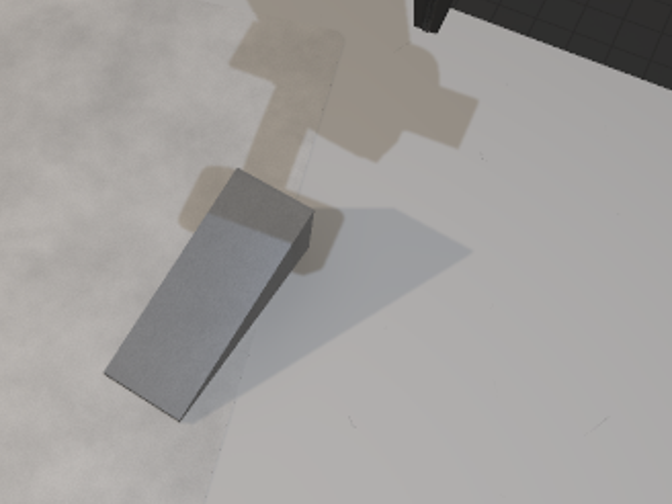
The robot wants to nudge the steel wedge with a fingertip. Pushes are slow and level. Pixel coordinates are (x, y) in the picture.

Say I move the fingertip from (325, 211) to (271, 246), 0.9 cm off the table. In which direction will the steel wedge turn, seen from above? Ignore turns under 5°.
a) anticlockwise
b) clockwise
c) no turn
c
